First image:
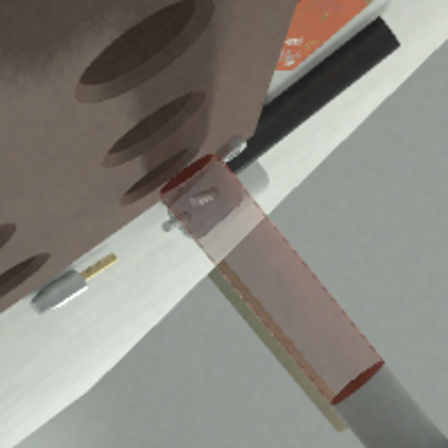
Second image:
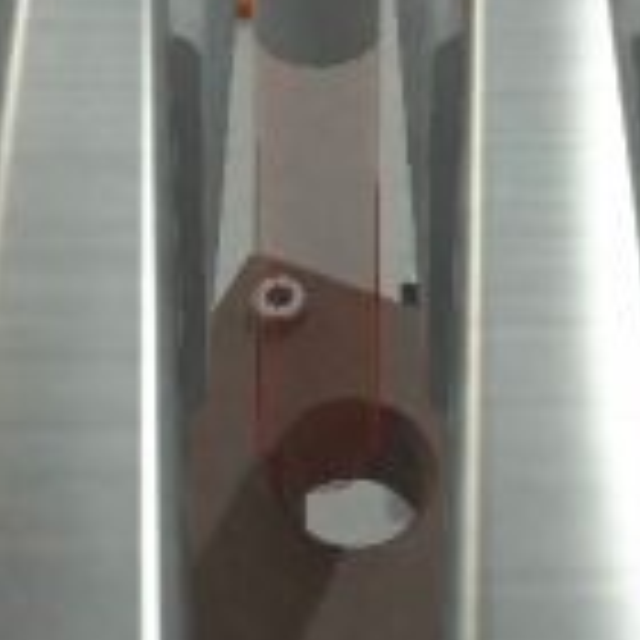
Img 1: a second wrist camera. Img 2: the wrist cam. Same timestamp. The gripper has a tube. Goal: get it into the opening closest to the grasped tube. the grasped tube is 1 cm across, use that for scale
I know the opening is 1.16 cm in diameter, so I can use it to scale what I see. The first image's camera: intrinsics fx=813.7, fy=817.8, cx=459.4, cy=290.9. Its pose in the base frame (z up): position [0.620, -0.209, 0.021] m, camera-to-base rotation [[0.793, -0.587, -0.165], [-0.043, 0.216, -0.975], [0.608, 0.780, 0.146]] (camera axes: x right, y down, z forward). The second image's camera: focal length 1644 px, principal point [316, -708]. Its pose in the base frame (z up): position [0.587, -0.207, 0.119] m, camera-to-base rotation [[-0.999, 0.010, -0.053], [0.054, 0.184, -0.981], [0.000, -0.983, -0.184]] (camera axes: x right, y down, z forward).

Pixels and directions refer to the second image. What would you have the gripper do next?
Shift the tube 3.0 mm right. Then slide it straight in.
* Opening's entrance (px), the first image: [160, 175]
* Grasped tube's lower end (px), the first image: [186, 173]
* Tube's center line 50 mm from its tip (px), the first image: [408, 445]
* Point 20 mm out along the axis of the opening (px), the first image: [253, 289]
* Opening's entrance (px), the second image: [353, 469]
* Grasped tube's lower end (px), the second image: [316, 444]
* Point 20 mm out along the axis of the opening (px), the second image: [354, 254]
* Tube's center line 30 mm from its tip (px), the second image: [316, 116]
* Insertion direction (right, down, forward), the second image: [0.00, 0.98, 0.18]
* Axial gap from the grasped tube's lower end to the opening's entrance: 1.9 mm
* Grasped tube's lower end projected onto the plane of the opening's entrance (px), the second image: [316, 464]
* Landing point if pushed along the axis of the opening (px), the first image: [177, 162]
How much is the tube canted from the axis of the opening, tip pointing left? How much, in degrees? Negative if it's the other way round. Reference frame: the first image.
0
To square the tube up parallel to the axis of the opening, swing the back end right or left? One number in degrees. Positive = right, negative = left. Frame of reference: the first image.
0
